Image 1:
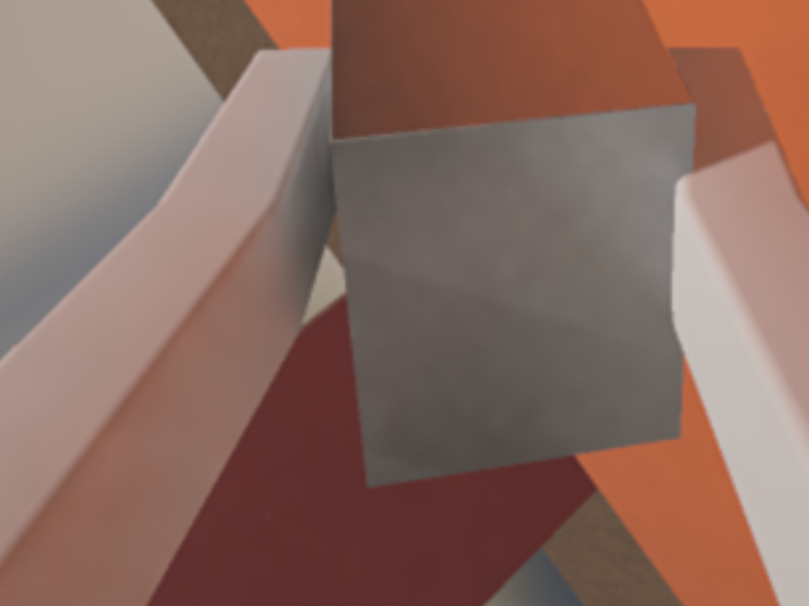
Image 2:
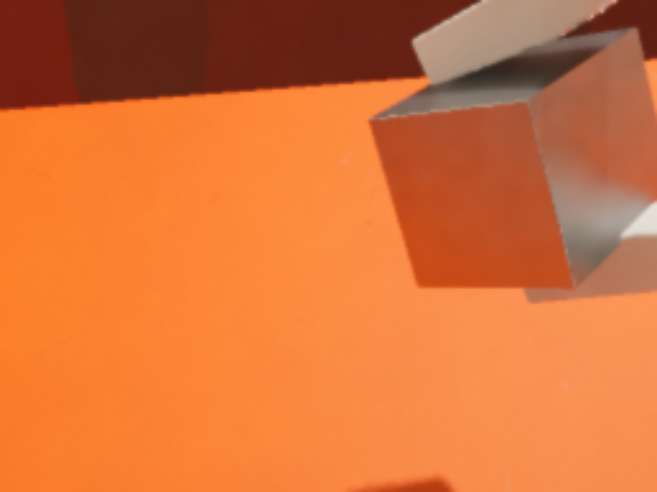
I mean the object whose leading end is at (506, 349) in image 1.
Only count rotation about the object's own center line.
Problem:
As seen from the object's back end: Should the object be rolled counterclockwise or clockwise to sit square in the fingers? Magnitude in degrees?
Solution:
clockwise, 10.7 deg
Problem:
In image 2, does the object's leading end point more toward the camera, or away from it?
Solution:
toward
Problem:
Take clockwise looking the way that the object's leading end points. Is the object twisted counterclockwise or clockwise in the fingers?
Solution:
counterclockwise
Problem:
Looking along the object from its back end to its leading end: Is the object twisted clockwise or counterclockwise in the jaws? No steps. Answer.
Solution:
counterclockwise
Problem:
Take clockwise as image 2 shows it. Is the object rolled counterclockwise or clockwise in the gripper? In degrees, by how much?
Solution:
clockwise, 10.7 deg
